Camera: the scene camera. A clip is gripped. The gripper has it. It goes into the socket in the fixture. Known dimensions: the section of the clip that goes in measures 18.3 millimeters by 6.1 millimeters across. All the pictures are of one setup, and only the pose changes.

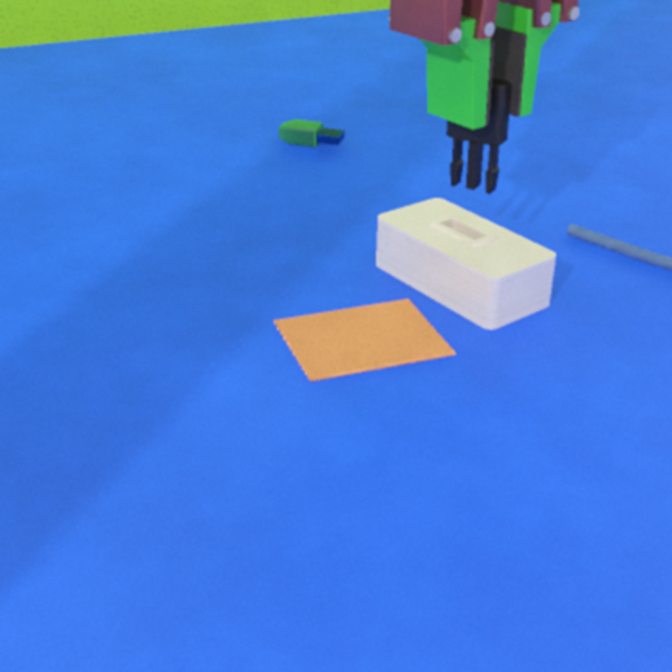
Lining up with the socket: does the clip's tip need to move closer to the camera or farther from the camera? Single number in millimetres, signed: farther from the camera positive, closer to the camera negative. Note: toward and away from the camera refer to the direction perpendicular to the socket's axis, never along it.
-4

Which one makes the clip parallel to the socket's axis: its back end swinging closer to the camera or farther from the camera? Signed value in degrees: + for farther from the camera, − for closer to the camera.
-0.5

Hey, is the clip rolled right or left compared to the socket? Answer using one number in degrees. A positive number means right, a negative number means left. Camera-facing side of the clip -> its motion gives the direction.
21.3

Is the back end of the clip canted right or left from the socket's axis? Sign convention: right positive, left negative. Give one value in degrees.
-1.2

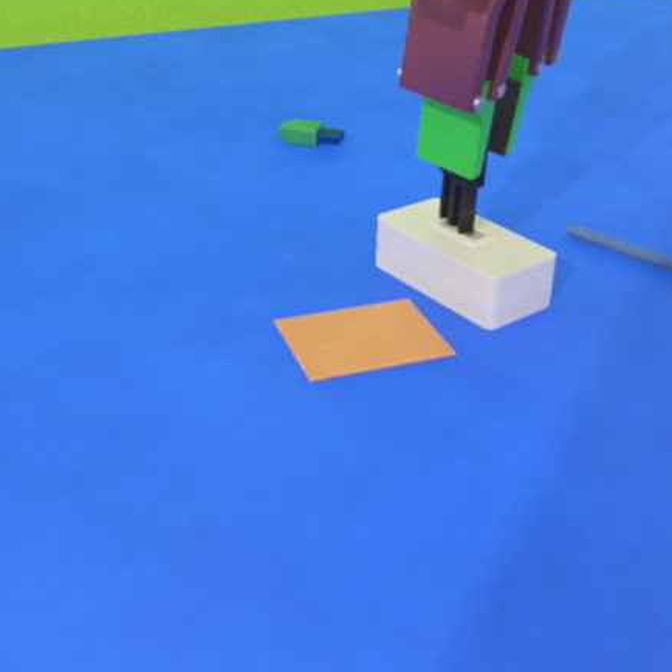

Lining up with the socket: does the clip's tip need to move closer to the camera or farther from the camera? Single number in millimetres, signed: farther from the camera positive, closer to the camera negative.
-3

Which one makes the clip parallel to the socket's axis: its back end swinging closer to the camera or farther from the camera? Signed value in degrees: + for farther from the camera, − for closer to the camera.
1.1

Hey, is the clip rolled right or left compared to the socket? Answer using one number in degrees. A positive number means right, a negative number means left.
-13.5

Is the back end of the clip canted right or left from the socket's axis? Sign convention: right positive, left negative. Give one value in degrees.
1.3

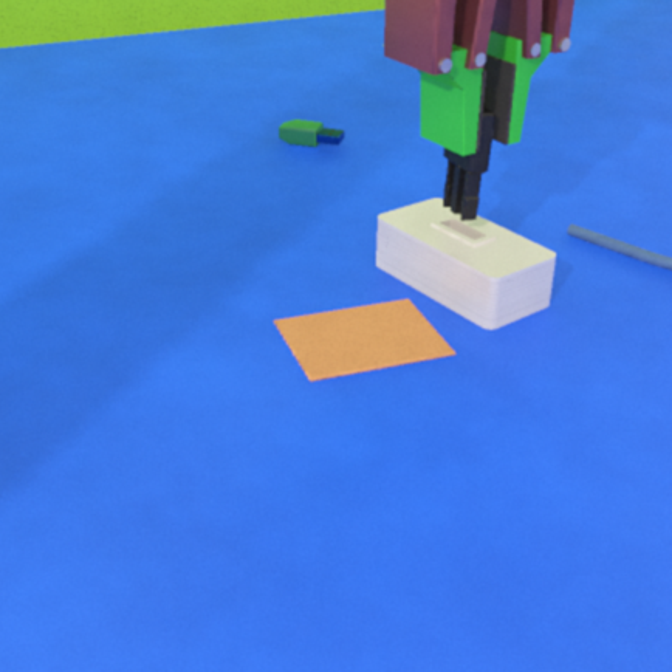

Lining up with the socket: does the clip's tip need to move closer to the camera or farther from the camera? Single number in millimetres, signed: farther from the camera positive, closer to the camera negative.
-2

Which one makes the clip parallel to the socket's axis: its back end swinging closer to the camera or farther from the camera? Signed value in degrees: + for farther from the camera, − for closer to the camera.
-3.9

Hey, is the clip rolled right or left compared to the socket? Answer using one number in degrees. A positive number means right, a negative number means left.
-16.0

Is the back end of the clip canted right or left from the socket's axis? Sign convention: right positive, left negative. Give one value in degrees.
2.1

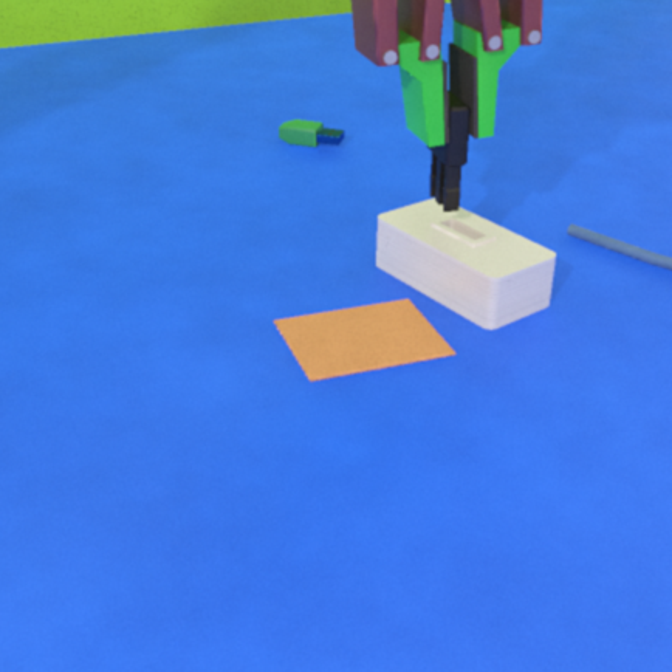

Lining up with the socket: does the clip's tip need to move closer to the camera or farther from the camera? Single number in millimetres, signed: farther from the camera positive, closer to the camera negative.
-8

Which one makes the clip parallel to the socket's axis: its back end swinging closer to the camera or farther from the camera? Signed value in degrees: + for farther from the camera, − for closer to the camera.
0.9

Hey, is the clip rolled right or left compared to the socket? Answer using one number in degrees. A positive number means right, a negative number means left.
-21.2

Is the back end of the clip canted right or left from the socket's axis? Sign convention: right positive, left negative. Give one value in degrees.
-1.1

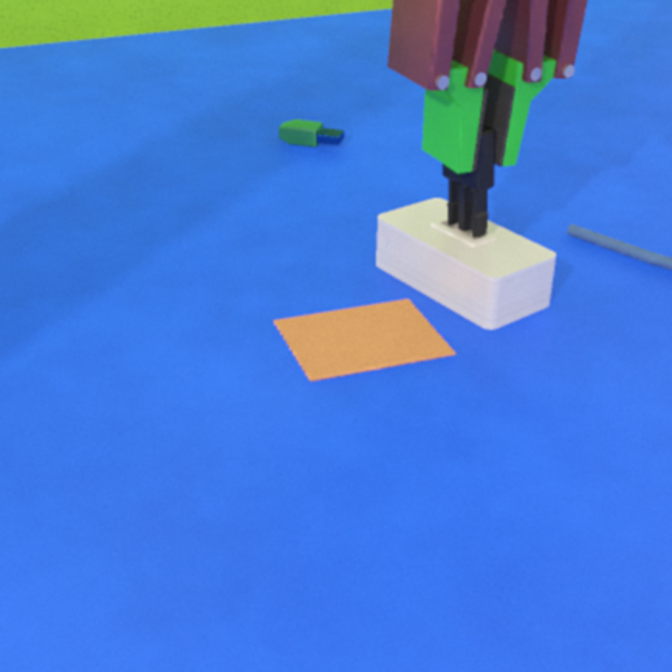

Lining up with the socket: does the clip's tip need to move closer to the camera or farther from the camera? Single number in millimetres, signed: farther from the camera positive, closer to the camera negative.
1

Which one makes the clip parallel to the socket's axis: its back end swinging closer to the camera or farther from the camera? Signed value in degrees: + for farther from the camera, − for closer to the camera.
-0.5

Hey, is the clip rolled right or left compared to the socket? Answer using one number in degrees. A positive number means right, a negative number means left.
-4.9

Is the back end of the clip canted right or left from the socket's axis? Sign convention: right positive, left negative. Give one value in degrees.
-3.7

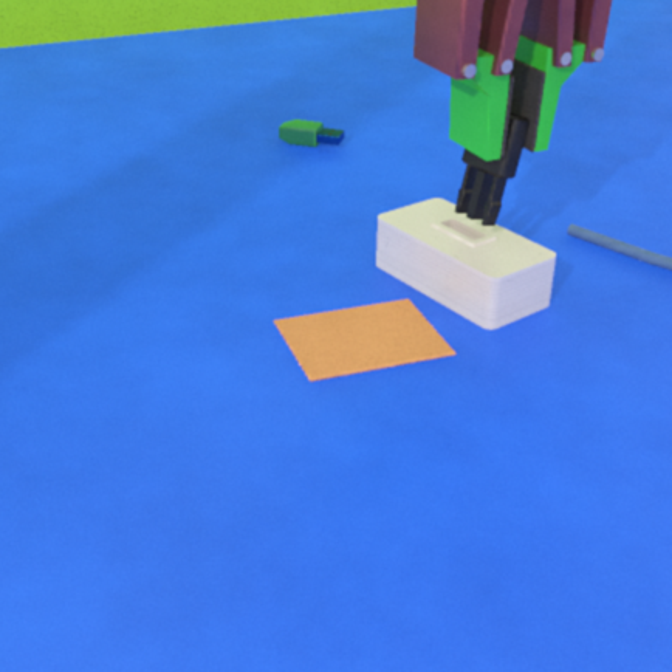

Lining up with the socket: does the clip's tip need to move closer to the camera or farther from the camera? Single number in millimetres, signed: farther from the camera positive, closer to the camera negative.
2

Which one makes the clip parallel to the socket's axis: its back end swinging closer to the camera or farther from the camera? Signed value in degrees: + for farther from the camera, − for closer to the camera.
-11.0

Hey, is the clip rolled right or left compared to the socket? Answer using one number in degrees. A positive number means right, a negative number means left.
-0.5

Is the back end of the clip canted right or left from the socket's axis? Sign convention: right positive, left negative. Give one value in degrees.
9.4
